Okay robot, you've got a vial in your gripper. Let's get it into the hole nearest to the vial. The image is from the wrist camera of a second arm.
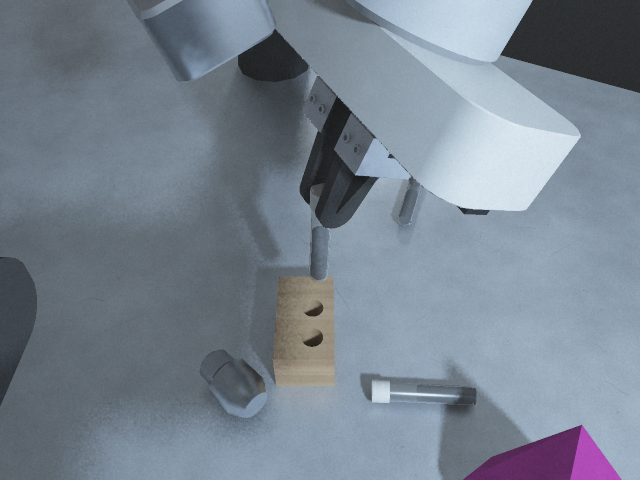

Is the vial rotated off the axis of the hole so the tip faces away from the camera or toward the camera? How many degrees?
toward, 7°
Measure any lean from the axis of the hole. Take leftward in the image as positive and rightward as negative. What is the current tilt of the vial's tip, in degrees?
3°
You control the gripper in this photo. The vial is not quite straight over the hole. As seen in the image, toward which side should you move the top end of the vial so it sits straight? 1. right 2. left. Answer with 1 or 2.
2
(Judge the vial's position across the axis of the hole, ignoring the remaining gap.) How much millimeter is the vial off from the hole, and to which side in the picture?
3 mm to the right
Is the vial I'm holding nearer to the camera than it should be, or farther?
It's farther than it should be.
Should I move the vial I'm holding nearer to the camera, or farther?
I should move it nearer.
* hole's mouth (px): (312, 308)
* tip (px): (318, 276)
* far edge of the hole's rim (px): (312, 299)
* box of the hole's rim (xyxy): [302, 299, 323, 316]
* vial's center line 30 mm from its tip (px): (320, 227)
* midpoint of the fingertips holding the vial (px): (319, 213)
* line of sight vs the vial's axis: 47°
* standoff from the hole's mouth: 2.4 cm
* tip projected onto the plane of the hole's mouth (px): (318, 305)
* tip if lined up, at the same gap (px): (311, 278)
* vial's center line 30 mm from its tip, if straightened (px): (317, 233)
